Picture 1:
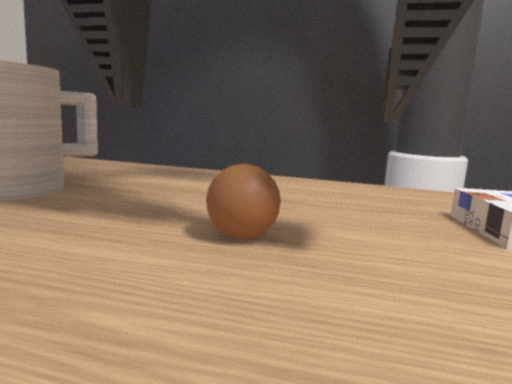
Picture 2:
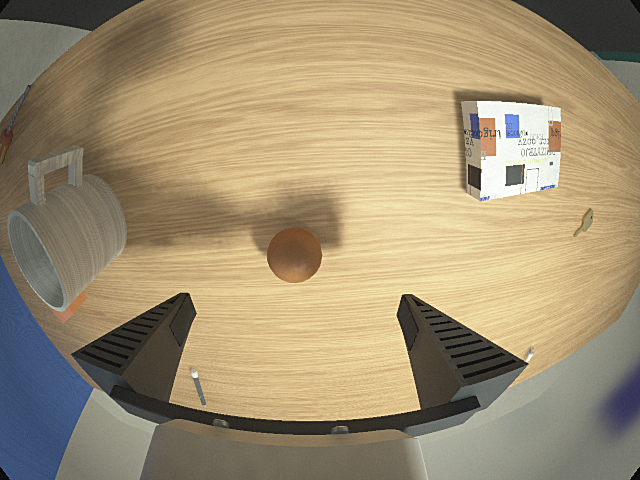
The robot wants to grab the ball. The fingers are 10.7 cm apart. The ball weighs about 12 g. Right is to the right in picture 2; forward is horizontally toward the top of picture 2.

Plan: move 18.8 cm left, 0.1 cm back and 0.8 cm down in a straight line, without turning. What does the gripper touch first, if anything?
The mug
